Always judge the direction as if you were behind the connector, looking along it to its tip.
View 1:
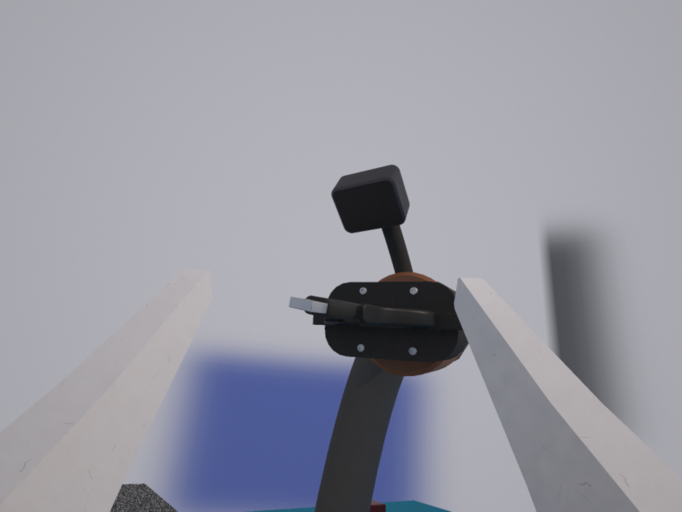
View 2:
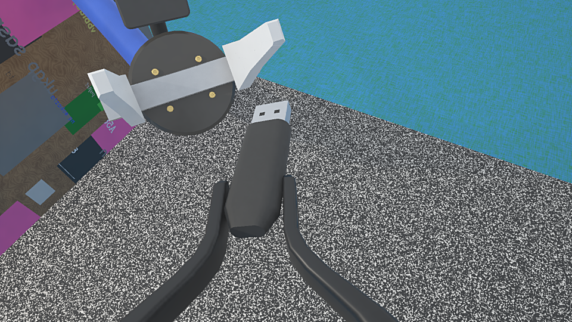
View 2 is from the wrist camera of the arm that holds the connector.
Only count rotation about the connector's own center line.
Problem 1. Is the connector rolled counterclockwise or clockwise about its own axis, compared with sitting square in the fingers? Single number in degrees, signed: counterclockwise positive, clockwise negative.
10
